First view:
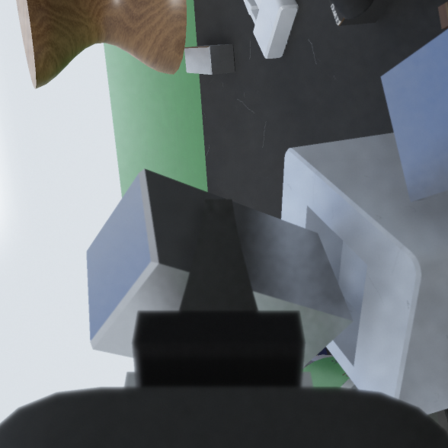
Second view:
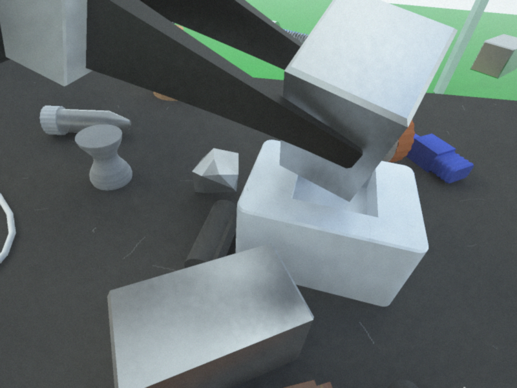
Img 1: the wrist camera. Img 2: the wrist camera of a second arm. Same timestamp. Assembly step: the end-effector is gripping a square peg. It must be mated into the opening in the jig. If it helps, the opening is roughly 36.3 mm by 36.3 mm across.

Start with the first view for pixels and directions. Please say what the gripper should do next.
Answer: Tilt the square peg's back end 23° toward the bottom of the picture and 19° to the far side, pivoting on its leading end. Roll it 17° counterclockwise, as seen from its back end. Move the square peg 6 mm toward the top of the picture and 2 mm to the far side. Then slide it straight in.
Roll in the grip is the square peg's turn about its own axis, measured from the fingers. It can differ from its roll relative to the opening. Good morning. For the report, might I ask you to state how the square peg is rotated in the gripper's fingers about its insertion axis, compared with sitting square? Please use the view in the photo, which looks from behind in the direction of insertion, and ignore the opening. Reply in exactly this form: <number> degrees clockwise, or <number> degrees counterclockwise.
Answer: 16 degrees clockwise
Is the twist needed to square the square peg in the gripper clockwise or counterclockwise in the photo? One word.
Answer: counterclockwise
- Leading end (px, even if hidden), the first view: (302, 310)
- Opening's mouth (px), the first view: (329, 283)
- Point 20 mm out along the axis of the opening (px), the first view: (269, 296)
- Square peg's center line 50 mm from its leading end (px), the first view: (155, 267)
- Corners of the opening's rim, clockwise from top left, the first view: (307, 205), (367, 264), (353, 366), (300, 298)
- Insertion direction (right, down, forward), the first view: [0.94, -0.17, 0.29]
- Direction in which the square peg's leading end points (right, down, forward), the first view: [0.83, 0.29, 0.48]
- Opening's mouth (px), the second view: (336, 181)
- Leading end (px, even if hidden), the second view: (330, 153)
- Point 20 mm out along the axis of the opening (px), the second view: (347, 144)
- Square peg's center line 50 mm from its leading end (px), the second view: (361, 77)
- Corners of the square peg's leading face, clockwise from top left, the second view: (316, 112), (378, 141), (347, 199), (283, 165)
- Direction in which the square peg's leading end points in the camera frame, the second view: [0.04, 0.32, 0.95]
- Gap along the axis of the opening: 12 mm
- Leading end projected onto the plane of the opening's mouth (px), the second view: (325, 174)
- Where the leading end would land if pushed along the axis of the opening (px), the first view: (337, 302)
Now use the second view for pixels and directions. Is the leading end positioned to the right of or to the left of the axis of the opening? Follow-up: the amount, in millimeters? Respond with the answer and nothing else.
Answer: Left, 6 mm
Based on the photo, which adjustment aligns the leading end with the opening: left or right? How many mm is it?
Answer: Right, 6 mm
